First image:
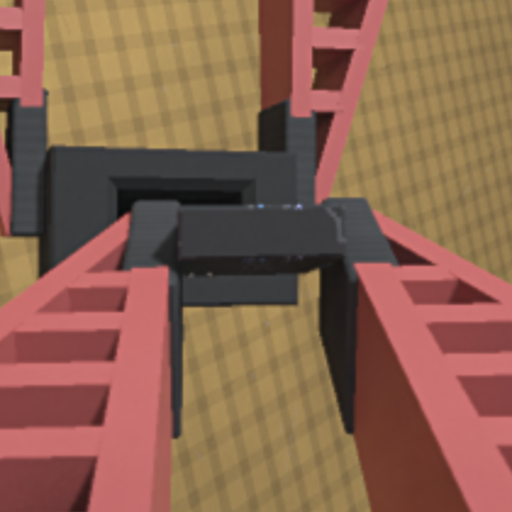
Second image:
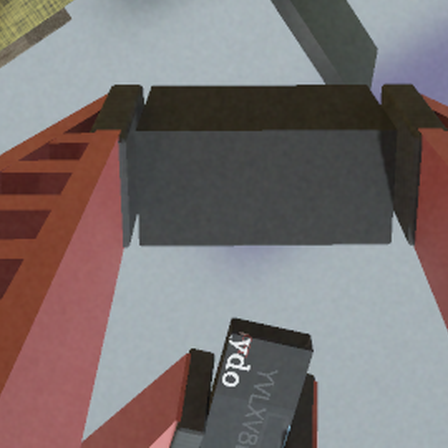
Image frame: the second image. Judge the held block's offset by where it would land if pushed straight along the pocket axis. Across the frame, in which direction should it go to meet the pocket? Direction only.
left
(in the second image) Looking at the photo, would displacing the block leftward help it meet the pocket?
Yes
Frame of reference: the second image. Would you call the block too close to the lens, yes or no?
No
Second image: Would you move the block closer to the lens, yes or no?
Yes
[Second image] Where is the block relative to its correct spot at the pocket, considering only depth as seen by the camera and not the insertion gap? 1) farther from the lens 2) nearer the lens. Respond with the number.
1
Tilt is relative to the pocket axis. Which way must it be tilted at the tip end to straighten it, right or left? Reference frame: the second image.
left
